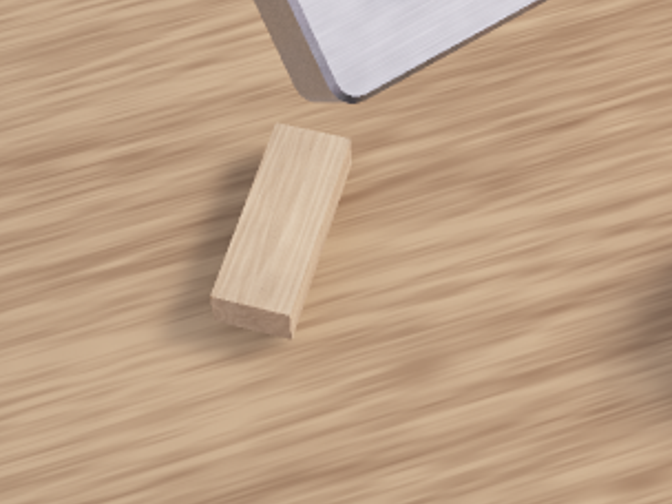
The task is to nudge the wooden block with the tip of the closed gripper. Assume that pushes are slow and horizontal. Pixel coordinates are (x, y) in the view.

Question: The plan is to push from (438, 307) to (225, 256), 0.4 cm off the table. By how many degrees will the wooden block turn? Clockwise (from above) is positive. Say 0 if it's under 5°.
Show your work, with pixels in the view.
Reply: In the view, it goes mostly left.
The center of mass is at (283, 227). Projected to the push's height, it's at (284, 234).
The push's line passes below the center of mass.
Pushing left, below the center of mass, turns it clockwise.
Answer: 51
